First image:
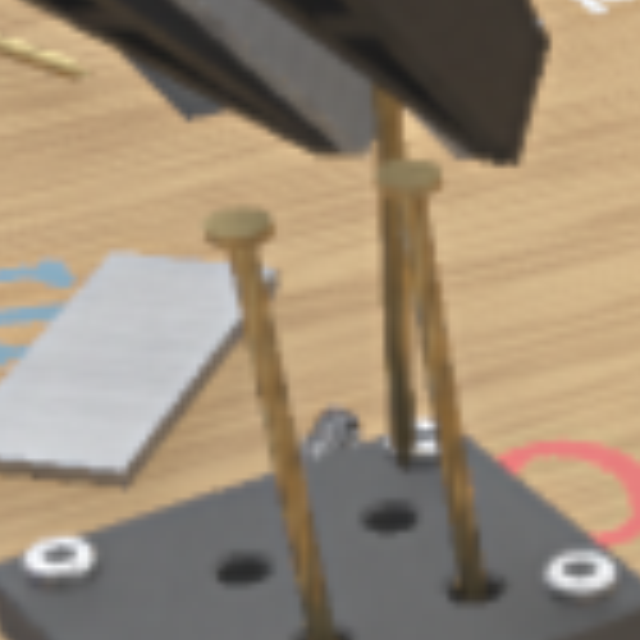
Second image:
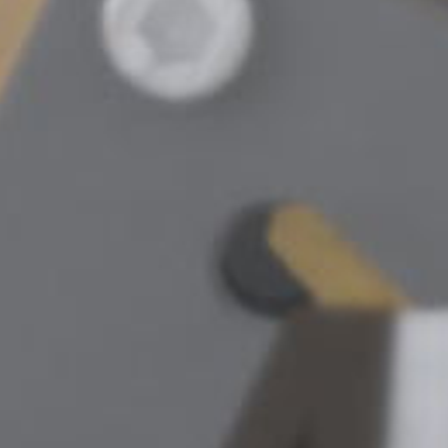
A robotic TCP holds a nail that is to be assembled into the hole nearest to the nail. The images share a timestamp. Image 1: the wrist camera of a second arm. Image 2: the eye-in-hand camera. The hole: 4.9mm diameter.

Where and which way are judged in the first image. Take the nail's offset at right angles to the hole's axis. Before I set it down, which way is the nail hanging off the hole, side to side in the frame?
Right
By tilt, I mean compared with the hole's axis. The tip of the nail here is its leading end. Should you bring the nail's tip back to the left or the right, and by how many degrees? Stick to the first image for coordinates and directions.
The right, 6°
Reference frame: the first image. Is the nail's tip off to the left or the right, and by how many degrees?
The left, 6°
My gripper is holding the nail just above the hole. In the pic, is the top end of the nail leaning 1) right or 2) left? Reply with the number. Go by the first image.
1
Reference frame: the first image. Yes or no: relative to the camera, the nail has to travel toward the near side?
Yes
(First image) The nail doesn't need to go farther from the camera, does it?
No, it doesn't.
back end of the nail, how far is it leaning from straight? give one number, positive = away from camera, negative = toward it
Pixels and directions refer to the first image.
-13°
